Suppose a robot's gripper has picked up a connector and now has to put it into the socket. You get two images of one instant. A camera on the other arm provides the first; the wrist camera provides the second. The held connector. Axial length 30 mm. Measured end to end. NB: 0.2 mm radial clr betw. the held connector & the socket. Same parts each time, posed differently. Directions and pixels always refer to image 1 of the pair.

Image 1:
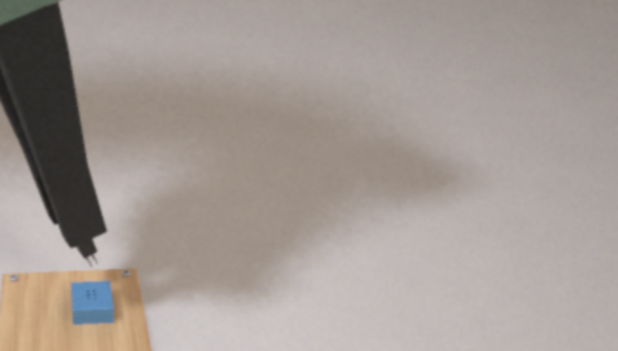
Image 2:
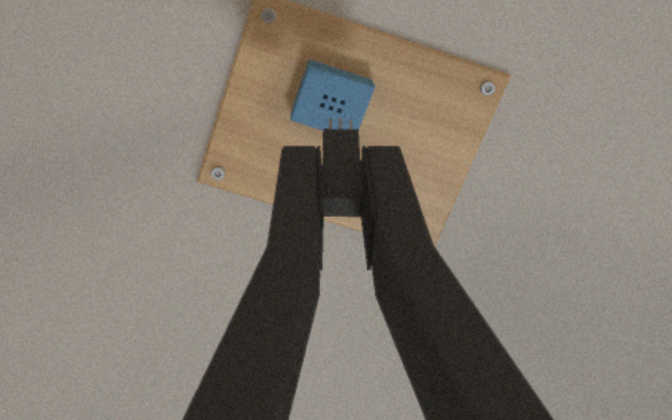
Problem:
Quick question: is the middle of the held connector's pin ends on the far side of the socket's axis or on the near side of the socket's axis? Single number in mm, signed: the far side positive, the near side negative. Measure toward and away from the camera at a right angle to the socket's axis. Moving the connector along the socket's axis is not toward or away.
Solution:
-1
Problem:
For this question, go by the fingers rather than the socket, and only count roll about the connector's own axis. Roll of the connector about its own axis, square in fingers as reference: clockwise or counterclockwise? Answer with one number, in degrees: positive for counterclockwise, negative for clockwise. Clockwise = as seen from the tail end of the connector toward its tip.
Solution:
0.4
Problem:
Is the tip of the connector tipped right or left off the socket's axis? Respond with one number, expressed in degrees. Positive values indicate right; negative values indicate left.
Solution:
17.4
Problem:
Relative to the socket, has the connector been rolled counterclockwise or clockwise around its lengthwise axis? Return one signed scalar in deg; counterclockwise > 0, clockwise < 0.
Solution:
18.5
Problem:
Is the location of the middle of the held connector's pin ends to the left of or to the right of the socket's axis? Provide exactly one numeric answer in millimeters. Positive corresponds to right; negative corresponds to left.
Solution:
0
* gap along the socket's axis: 17 mm

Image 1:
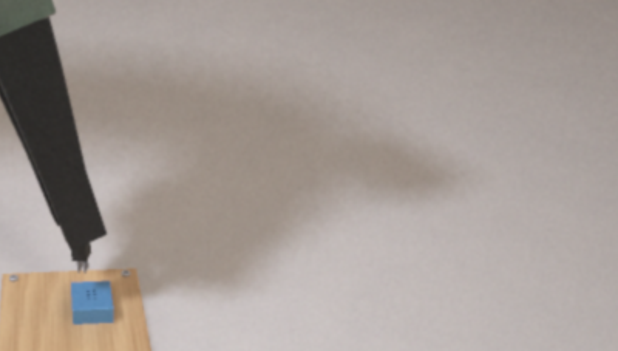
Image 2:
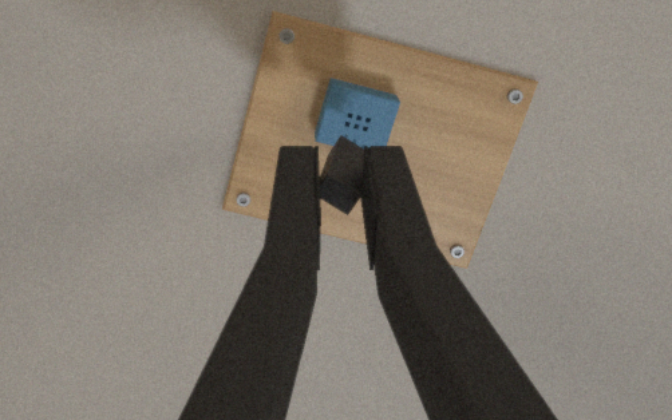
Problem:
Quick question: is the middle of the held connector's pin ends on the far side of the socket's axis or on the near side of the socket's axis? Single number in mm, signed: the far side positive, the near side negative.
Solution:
2
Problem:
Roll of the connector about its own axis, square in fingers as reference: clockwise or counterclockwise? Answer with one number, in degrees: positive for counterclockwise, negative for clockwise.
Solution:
-30.1
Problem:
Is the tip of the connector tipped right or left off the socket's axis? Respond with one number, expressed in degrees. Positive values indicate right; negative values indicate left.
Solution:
4.2
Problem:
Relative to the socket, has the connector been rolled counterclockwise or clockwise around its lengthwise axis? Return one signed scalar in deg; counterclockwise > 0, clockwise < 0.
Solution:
-15.3
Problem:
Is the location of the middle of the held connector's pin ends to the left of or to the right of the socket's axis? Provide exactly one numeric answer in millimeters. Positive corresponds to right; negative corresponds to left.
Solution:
-3
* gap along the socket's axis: 11 mm

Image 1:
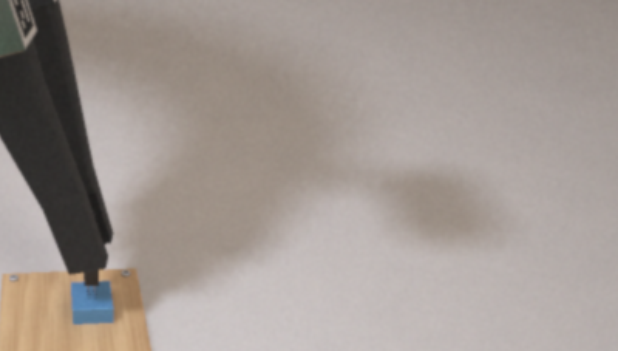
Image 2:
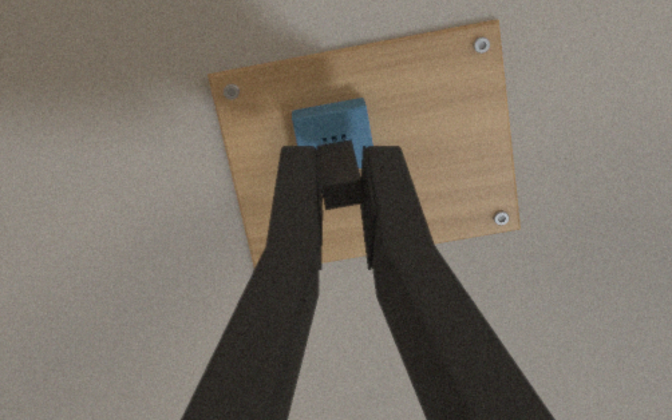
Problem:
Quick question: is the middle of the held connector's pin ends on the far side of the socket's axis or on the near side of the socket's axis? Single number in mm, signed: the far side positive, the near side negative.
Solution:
0
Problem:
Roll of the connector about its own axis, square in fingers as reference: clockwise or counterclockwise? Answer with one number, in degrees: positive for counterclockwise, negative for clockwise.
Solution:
10.9
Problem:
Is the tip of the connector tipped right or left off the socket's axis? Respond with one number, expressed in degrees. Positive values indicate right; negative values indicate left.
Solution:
0.0
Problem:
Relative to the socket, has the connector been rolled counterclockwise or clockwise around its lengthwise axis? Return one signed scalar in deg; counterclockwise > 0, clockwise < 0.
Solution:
0.0
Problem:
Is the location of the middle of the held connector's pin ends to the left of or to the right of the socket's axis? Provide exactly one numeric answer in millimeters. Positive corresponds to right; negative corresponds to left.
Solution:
0
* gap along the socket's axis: 1 mm

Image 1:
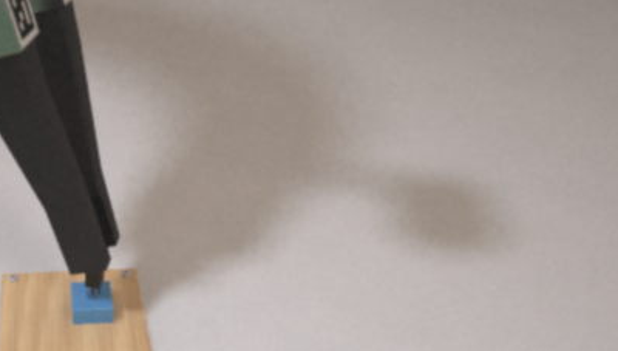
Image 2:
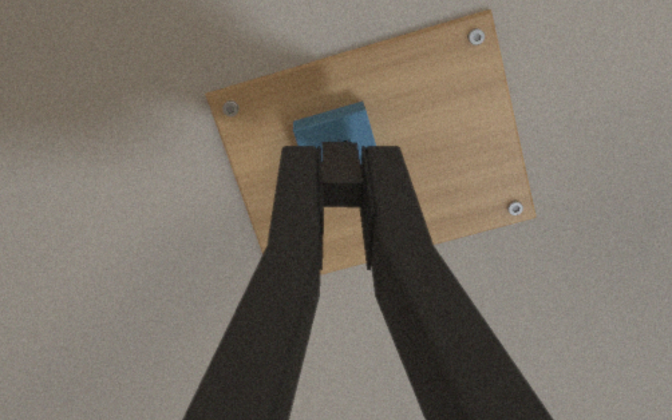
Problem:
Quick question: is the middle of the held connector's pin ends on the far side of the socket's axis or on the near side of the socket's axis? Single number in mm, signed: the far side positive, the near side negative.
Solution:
-1
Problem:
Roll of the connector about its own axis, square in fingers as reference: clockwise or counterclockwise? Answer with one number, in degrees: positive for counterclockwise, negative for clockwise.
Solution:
0.0
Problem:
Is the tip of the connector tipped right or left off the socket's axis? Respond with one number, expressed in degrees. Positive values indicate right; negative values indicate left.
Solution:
-0.1
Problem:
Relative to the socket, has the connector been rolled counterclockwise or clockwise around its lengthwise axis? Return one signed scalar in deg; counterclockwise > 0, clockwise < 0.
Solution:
-16.9
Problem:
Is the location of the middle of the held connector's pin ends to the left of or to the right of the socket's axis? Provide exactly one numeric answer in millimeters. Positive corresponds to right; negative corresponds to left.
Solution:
1
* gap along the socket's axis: 0 mm

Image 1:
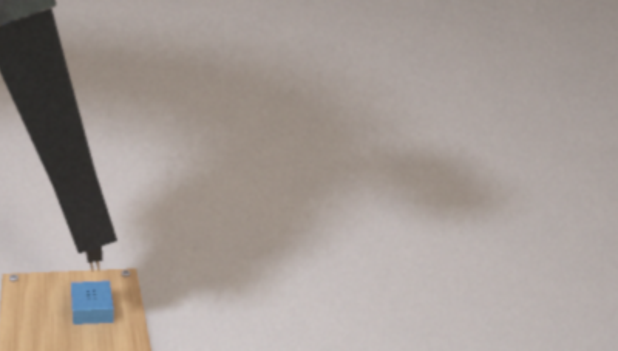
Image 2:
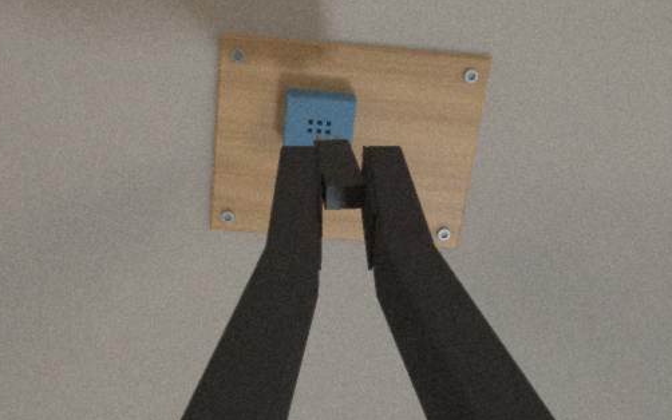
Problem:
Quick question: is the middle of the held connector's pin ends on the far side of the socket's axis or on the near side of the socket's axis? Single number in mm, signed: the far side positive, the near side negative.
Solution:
-1
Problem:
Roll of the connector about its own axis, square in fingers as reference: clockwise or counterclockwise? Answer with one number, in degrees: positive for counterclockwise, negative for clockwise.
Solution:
-0.2
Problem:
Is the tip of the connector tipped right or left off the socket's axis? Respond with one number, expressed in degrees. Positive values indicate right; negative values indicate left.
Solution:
2.8
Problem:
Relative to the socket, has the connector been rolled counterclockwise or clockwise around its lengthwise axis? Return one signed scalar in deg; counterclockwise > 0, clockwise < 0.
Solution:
5.1
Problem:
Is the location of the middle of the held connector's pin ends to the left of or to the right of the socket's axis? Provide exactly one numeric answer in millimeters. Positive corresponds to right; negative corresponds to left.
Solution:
2
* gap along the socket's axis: 15 mm

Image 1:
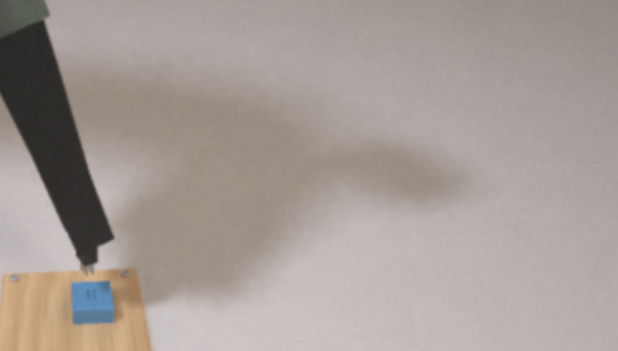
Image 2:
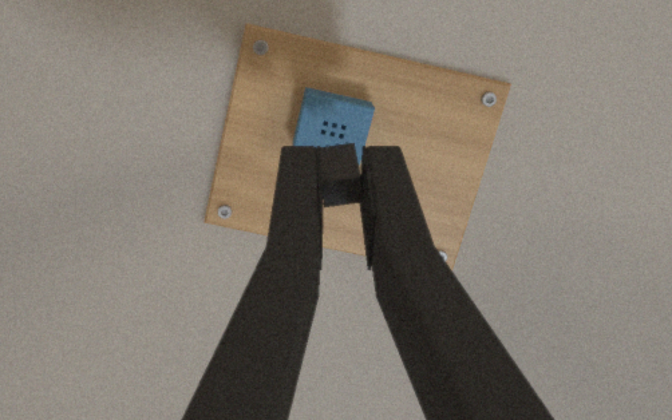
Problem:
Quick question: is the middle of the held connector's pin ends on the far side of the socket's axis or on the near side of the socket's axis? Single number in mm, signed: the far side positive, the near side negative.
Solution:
-1
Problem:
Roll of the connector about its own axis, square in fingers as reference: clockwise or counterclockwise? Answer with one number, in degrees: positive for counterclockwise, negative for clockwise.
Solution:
8.8
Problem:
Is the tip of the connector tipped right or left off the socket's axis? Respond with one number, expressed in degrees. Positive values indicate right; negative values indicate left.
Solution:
0.2
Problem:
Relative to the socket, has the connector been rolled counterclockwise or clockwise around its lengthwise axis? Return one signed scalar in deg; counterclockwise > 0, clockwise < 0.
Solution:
21.9
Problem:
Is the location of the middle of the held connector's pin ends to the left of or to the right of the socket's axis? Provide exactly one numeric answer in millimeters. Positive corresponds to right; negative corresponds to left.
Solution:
-2
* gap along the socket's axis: 12 mm
